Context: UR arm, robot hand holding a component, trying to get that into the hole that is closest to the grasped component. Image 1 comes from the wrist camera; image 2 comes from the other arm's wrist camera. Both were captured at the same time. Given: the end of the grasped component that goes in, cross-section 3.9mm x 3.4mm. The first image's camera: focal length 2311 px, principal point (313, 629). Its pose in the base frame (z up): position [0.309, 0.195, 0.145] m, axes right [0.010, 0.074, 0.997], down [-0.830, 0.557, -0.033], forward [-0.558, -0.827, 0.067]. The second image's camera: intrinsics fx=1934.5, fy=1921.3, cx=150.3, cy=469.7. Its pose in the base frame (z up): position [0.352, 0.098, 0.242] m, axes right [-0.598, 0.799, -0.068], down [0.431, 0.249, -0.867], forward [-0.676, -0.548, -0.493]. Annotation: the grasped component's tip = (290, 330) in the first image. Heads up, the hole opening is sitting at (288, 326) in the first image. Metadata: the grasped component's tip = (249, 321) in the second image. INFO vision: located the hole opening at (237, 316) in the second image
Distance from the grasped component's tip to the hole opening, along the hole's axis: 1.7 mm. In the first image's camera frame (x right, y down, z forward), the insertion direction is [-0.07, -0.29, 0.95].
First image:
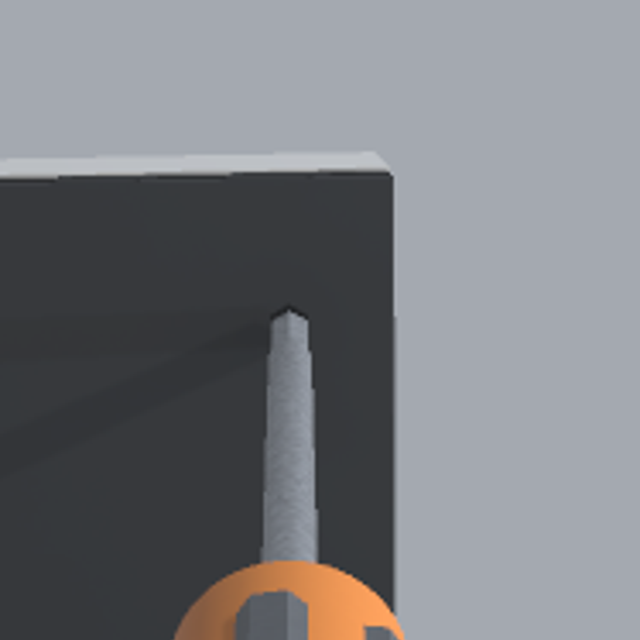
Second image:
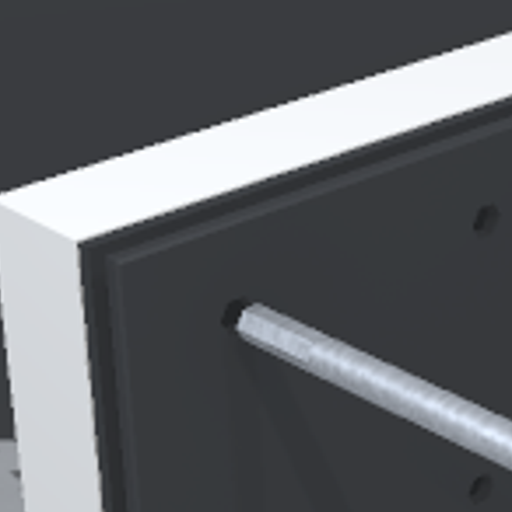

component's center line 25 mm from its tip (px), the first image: (289, 409)
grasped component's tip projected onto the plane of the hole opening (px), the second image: (238, 315)
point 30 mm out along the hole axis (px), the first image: (311, 384)
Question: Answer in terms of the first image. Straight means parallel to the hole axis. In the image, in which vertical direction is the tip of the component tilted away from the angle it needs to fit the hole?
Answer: Up
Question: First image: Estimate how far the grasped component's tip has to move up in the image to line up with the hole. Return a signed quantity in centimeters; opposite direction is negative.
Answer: 0.0
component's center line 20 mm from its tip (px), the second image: (399, 392)
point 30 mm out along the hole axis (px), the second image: (444, 418)
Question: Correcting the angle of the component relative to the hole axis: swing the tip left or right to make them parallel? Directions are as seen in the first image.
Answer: left
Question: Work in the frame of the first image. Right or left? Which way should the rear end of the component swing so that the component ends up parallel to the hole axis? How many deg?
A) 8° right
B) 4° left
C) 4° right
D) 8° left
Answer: C
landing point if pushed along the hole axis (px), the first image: (288, 327)
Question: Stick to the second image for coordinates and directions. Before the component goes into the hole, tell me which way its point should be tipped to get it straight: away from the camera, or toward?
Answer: Away
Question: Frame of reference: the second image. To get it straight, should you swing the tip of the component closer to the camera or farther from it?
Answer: farther
